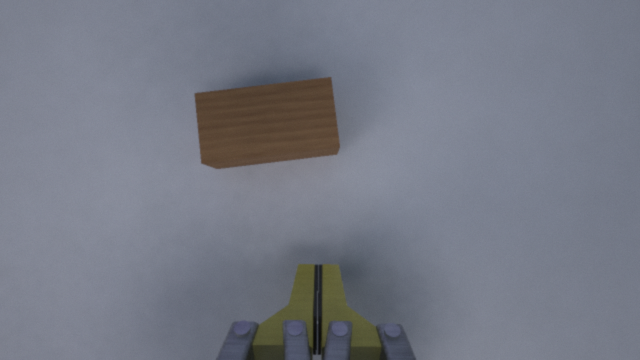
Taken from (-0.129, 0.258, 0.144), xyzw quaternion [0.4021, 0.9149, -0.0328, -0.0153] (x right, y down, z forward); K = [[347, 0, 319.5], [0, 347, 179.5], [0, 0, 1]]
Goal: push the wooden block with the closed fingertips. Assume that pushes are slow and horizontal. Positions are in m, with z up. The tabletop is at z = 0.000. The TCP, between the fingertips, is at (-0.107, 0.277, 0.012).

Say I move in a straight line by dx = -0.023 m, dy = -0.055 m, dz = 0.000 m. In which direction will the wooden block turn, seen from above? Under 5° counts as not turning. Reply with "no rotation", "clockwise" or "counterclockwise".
clockwise

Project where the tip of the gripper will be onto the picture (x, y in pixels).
(252, 139)

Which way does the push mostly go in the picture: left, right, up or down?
up
